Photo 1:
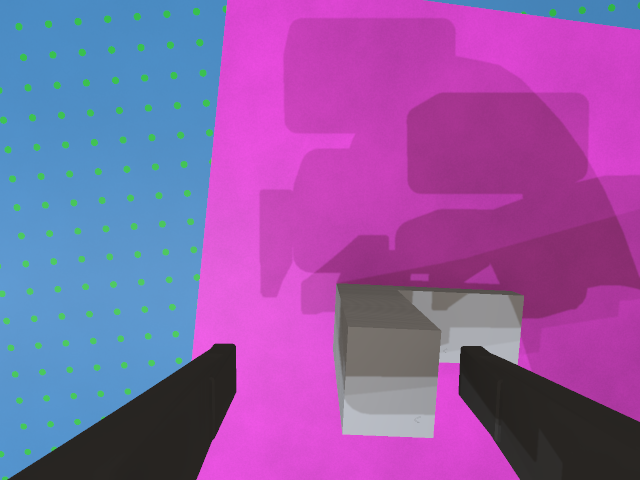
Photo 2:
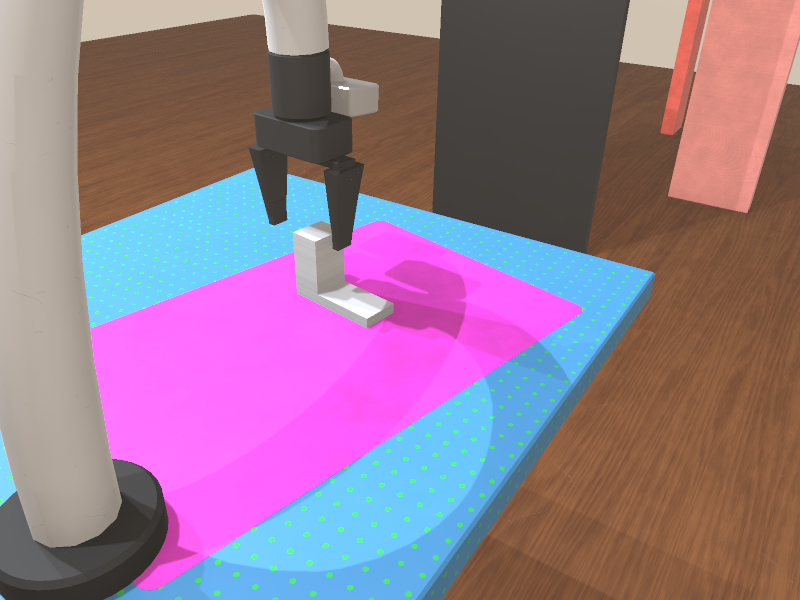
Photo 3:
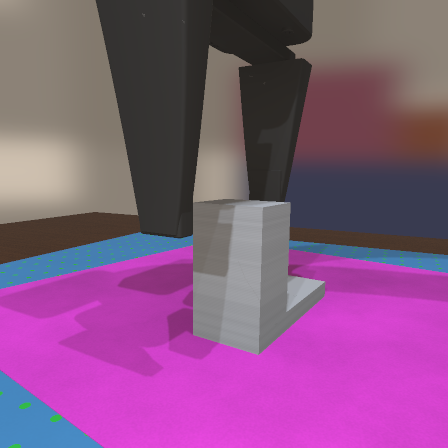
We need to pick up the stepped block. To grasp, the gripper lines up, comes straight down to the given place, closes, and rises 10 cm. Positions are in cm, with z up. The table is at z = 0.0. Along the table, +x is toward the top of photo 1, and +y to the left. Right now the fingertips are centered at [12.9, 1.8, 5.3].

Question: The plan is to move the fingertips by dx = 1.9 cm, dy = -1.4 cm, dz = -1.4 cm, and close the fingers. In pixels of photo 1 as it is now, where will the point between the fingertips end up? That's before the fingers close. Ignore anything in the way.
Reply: [382, 298]

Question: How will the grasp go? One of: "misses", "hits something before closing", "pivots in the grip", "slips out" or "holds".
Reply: holds

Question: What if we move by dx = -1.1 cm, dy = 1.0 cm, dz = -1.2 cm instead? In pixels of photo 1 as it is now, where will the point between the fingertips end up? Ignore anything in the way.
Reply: [317, 383]

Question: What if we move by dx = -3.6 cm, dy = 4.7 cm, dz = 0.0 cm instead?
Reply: [203, 476]

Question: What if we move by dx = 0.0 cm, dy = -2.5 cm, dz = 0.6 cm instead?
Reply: [433, 379]

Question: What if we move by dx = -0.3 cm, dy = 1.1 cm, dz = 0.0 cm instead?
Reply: [312, 377]

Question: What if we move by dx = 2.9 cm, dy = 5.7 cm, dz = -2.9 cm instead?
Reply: [202, 266]

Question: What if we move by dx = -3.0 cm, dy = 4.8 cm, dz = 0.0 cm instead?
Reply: [198, 457]

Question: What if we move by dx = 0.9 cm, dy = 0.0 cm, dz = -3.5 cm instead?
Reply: [340, 310]
